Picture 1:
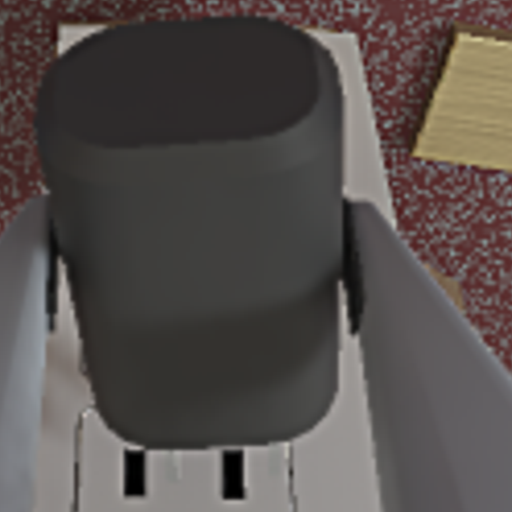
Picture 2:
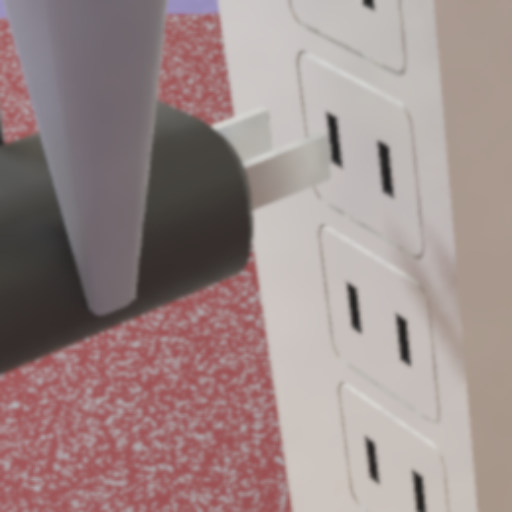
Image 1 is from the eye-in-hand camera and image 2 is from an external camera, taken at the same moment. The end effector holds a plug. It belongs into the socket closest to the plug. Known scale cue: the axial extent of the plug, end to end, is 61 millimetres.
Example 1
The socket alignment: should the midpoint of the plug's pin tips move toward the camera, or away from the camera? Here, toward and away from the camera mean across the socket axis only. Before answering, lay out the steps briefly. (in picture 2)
Picture 2: tip at (298, 141), socket at (359, 154)
Picture 1: tip at (223, 460), socket at (184, 473)
Let g be the gap along the axis, d the offset away from picture 2's camera, and s the offset downward in picture 2
s ≈ -4.4 mm
In picture 2 it looks 7.3 mm out along the axis: 0.88 g + 0.47 d = 7.3
In picture 1 it looks 4.8 mm across the axis (right is positive): 0.85 d - 0.53 s = 4.8
Solving: g = 6.7 mm, d = 2.9 mm
=> toward

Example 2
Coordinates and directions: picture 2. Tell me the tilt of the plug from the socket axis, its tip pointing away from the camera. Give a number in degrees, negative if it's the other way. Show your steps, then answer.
If it were straight, the plug would be seen about 63° from end-on
It's seen about 57° from end-on
Its rear end leans 63 - 57 = 6° toward the camera, so its tip points away from the camera
=> 6

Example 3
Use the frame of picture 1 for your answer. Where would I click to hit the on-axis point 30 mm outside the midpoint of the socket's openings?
(194, 320)

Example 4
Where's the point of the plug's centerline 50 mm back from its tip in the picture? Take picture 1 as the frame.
(195, 170)

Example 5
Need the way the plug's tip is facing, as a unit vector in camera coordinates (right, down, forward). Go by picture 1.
[0.12, 0.67, 0.73]

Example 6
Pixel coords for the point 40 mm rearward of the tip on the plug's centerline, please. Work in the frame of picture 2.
(54, 237)

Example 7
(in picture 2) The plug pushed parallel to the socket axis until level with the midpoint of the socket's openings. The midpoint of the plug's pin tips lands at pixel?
(339, 126)

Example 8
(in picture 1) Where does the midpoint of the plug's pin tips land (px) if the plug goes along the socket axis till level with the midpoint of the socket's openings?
(220, 490)

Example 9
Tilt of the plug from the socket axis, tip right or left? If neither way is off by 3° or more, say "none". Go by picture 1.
right

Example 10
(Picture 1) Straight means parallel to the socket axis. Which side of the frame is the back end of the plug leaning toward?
Left
